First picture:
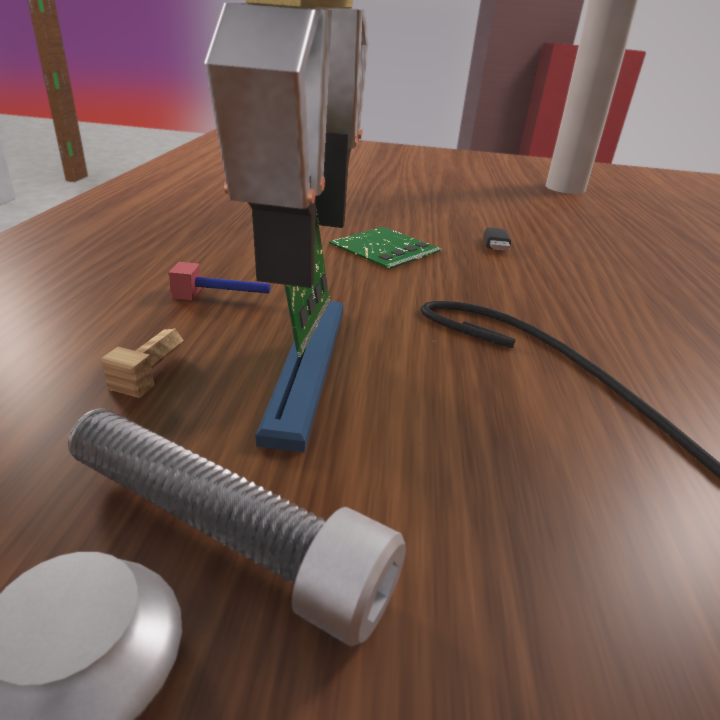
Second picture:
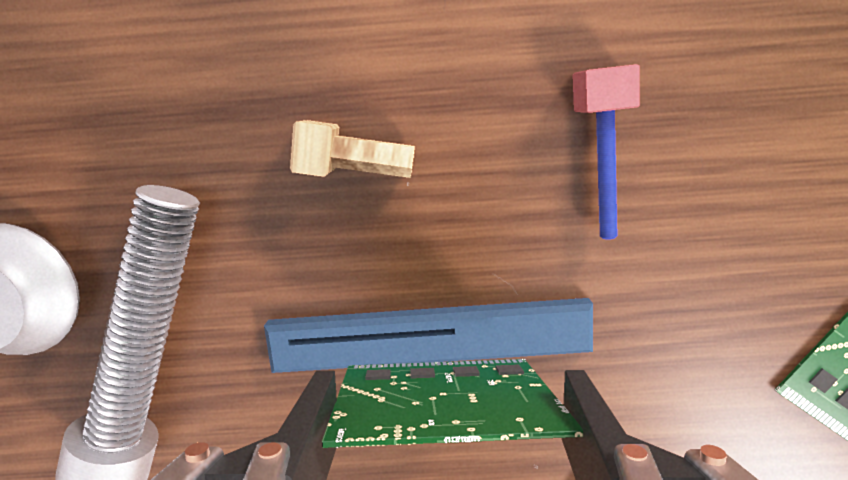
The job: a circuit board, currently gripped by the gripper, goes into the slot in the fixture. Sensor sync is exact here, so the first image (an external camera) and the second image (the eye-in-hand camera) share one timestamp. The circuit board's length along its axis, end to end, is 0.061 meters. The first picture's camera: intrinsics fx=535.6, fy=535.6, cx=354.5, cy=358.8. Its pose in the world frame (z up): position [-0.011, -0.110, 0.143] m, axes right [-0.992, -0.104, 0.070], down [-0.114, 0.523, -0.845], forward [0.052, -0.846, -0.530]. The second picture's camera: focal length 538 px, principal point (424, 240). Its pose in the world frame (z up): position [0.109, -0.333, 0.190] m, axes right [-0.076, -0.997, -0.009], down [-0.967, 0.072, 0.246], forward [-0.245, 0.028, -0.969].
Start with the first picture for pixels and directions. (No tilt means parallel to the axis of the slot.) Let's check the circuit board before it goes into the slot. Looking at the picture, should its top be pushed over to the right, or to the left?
Right
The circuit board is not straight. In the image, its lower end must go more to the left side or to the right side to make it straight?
left
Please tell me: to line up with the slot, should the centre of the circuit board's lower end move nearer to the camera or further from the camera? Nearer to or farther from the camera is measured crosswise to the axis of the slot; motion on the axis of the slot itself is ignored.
nearer
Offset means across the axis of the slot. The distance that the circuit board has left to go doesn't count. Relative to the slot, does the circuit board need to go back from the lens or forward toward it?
Forward toward the lens, 22.3 mm.
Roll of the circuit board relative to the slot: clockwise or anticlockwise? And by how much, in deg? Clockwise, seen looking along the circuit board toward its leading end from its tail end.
clockwise, 3°
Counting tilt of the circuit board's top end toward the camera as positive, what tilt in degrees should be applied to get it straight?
6°
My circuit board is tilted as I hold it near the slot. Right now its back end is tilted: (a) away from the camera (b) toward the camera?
a
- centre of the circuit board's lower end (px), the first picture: (315, 326)
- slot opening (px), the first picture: (293, 376)
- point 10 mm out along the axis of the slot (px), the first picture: (293, 357)
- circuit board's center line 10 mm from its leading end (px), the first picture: (312, 307)
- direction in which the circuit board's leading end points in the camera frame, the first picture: [0.11, 0.88, 0.45]
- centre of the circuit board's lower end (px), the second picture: (437, 364)
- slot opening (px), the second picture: (371, 337)
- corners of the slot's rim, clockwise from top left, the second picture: (288, 339), (454, 328), (454, 334), (289, 345)
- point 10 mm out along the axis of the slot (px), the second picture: (368, 349)
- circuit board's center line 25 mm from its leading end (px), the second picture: (442, 388)
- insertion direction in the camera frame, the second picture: [0.01, -0.25, 0.97]
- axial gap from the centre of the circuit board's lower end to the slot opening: 13.4 mm
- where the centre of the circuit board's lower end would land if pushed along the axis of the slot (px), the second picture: (436, 347)
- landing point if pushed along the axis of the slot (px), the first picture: (314, 351)
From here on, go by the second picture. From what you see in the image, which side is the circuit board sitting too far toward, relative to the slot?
The right
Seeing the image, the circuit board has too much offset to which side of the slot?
The right
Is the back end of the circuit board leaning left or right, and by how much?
Right, 2°
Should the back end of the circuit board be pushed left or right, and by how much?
Left, 2°
